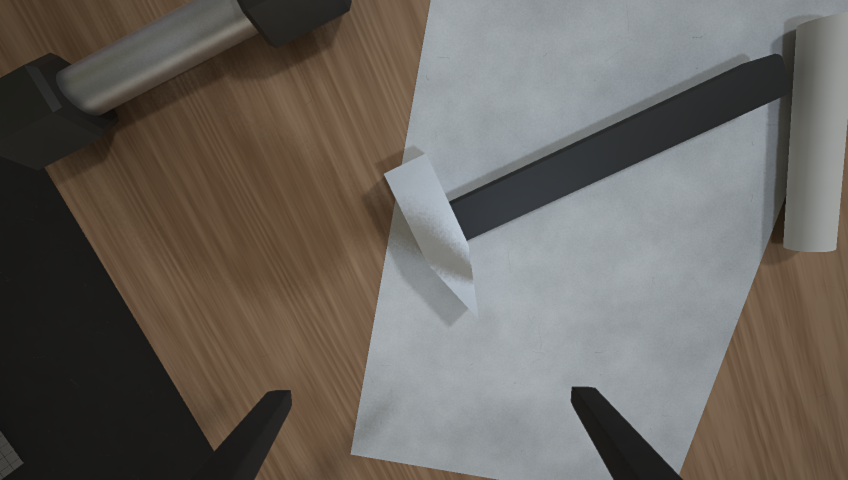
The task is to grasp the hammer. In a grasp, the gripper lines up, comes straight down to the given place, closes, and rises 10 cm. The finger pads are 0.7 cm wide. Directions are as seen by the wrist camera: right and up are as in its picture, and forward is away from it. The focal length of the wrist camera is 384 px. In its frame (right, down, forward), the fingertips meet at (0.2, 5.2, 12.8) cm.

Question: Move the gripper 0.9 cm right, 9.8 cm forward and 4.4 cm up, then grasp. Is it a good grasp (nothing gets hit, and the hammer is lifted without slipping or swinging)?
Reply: Yes

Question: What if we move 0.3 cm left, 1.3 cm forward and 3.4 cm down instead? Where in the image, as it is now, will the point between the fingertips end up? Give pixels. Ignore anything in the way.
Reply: (422, 473)

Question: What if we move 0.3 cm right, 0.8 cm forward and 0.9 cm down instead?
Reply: (437, 410)

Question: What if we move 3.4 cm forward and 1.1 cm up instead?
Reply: (429, 337)
